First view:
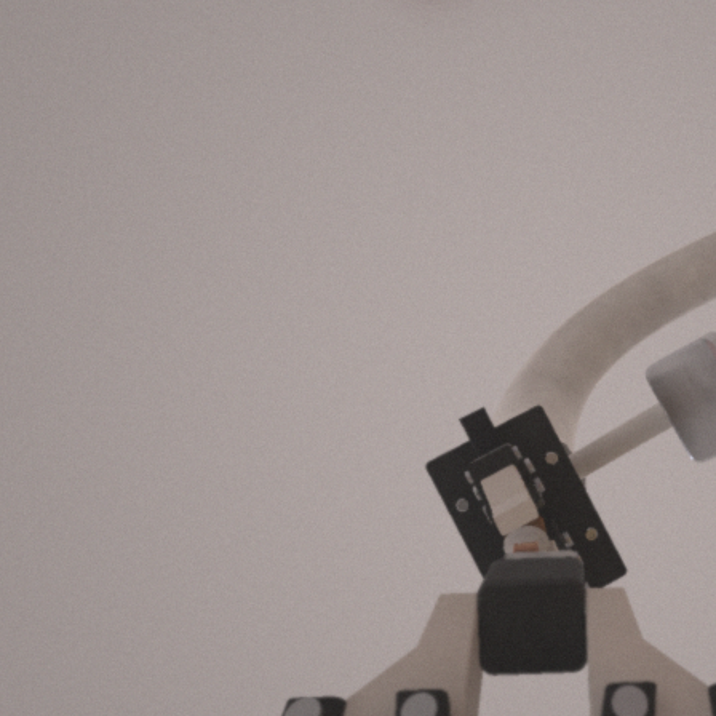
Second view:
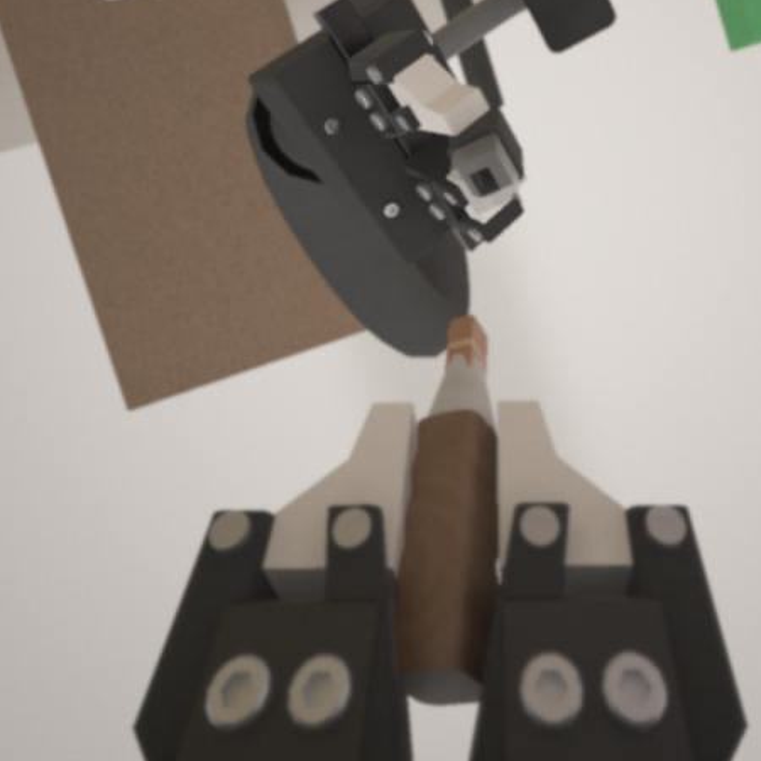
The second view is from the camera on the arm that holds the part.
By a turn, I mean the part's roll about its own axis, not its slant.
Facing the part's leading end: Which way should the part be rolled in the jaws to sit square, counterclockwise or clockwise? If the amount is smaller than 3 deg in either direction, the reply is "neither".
Counterclockwise

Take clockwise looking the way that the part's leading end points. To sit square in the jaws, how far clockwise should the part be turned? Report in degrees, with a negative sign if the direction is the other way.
+22

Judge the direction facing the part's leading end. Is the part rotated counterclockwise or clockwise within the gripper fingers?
Clockwise
